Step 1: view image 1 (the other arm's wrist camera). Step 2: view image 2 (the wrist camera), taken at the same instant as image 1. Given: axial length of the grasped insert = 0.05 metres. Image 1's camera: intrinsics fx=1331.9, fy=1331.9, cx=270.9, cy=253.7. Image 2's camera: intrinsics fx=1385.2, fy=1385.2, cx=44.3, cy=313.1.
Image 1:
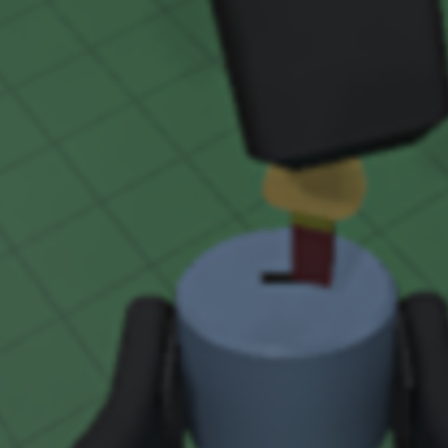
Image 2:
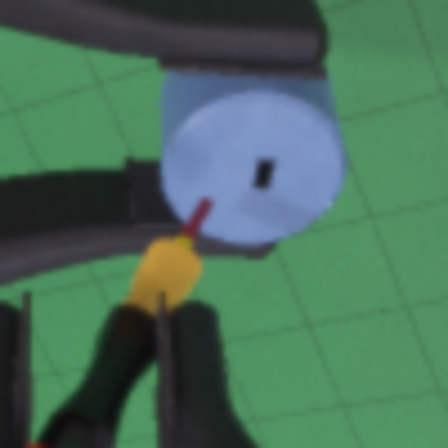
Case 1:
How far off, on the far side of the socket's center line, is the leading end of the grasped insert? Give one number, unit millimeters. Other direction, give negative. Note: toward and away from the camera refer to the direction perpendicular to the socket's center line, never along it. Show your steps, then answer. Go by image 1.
Image 1: leading end at [312, 278], socket at [283, 277]
Image 2: leading end at [202, 209], socket at [264, 174]
Let g be the gap along the axis, d the offset away from image 1's camera, and s the offset to the right in image 1
s ≈ 2.6 mm
In image 1 it looks -0.1 mm out along the axis: 0.83 g + 0.56 d - 0.01 s = -0.1
In image 2 it looks -7.3 mm across the axis (right is positive): 0.95 d - 0.3 s = -7.3
Solving: g = 4.5 mm, d = -6.9 mm
Final answer: -6.9
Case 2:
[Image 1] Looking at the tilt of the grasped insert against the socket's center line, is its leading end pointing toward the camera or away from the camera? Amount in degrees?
Away, 19°
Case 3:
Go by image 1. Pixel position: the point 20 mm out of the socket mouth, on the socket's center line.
[280, 87]
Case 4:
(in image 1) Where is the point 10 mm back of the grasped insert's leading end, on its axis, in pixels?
[313, 206]
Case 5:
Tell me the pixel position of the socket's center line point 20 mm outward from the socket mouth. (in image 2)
[278, 285]
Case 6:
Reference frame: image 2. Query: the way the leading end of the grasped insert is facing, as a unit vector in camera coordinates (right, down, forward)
[0.37, -0.58, 0.72]
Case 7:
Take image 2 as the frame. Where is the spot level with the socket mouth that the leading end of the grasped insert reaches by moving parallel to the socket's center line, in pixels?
[200, 186]
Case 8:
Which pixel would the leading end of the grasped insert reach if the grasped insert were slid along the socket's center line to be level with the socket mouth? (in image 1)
[312, 319]
